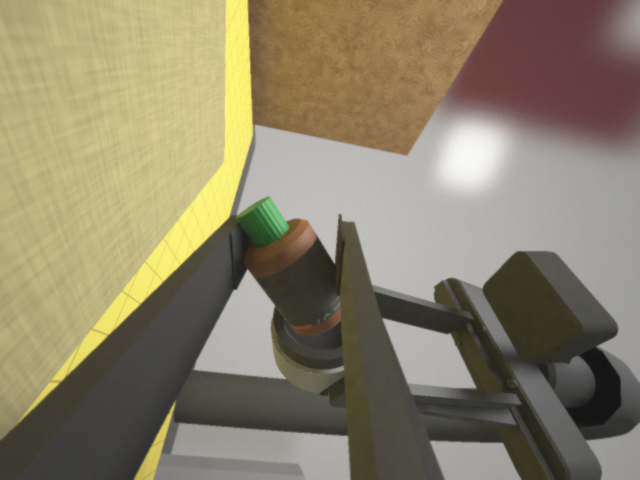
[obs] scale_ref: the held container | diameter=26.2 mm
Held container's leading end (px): (324, 312)
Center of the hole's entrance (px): (322, 312)
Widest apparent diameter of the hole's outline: 77 px
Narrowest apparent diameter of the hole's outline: 64 px
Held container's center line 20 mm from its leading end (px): (297, 272)
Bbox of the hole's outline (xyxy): [283, 283, 361, 348]
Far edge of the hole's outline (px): (324, 283)
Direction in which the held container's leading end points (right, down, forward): [0.50, 0.80, 0.33]
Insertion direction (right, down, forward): [-0.04, 0.78, 0.63]
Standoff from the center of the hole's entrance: 8.4 mm
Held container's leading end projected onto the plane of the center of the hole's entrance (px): (323, 325)
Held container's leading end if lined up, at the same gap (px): (323, 299)
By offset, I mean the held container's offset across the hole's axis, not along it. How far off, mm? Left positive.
-0.7 mm
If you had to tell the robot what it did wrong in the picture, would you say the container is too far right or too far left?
I'd say it's too far right.
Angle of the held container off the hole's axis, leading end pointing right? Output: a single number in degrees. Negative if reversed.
33
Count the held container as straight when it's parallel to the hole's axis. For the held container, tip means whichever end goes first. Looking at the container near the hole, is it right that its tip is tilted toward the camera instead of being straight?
Yes
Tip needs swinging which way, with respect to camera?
Away from the camera.
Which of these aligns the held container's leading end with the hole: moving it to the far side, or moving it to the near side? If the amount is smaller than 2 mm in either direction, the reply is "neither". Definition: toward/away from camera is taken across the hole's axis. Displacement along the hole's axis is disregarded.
Far side
